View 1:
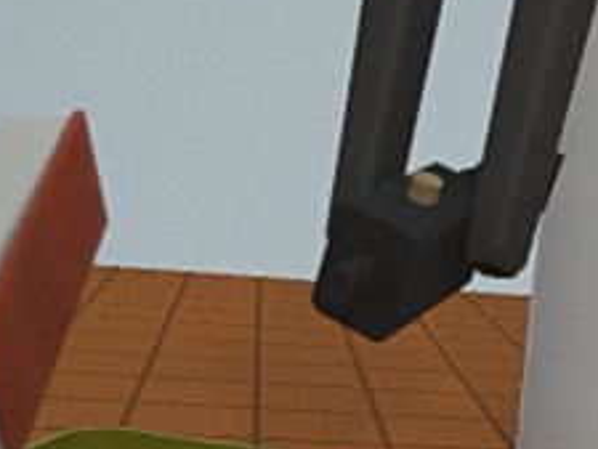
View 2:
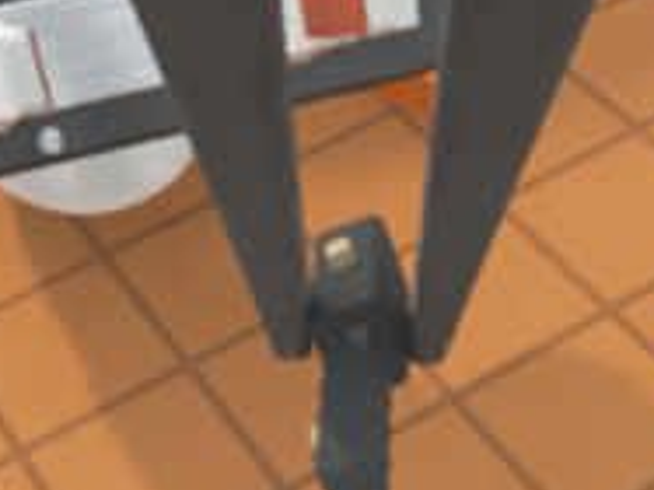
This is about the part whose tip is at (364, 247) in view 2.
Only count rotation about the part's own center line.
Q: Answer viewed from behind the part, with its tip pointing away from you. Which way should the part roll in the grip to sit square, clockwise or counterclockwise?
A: Clockwise

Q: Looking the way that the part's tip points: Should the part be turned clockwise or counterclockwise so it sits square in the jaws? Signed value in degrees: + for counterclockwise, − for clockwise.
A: -23

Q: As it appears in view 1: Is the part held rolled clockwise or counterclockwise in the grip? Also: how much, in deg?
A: Clockwise, 23°

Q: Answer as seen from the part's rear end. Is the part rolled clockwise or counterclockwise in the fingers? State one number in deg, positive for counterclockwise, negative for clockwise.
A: 23

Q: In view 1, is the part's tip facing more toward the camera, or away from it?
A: Toward
